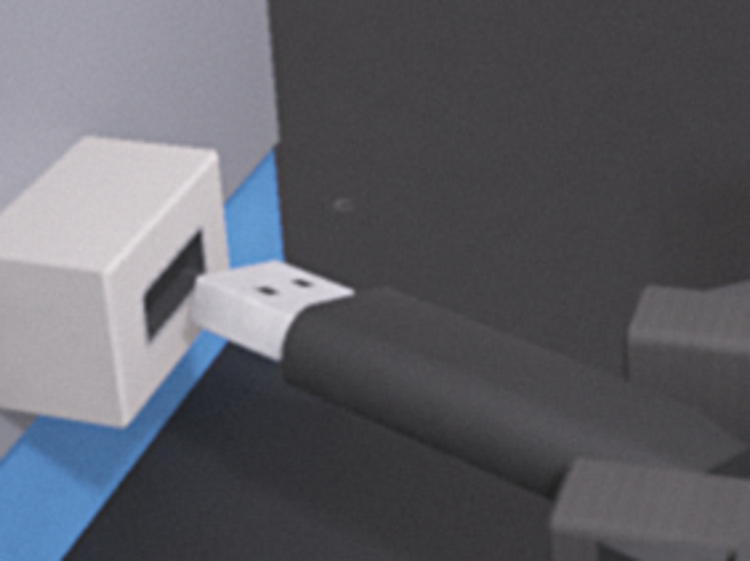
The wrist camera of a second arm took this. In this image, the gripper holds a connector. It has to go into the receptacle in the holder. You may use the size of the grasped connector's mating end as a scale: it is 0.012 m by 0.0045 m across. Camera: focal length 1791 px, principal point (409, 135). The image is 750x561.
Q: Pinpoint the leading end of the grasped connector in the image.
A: (232, 290)
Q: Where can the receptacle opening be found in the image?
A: (175, 284)
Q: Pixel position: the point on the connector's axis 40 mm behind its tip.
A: (607, 446)
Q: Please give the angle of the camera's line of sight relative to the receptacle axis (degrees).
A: 66°
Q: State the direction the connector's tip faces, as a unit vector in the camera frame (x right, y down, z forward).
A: [-0.82, -0.27, 0.51]
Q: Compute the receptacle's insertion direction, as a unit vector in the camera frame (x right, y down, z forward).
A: [-0.95, -0.10, 0.30]
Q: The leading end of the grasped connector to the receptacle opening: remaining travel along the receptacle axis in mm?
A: 4 mm
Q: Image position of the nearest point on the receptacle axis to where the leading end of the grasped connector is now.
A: (218, 290)
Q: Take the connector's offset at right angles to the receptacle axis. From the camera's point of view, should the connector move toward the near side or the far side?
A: Toward the near side.
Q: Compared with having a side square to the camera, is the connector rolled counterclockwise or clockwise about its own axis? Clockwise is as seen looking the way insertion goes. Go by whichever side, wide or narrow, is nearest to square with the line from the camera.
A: counterclockwise
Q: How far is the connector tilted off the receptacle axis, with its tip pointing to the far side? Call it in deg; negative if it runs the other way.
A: 12
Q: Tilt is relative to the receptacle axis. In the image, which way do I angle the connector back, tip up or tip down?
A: Tip down
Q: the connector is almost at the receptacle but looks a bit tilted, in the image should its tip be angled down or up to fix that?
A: its tip should be angled down.
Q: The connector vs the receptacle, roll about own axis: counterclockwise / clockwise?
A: clockwise
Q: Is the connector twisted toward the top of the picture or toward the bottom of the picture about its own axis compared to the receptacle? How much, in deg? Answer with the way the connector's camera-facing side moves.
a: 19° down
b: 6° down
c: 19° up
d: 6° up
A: c
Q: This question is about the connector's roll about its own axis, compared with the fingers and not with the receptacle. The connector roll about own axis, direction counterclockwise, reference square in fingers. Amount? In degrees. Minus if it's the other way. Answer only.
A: -19
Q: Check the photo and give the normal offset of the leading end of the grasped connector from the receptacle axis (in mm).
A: 3 mm
